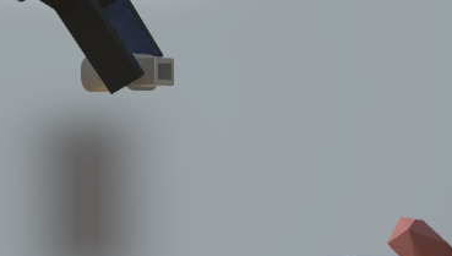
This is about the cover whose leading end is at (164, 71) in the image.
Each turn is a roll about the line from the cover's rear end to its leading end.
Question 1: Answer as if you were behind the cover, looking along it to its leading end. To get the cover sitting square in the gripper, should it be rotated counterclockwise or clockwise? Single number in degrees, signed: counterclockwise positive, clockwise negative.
-19
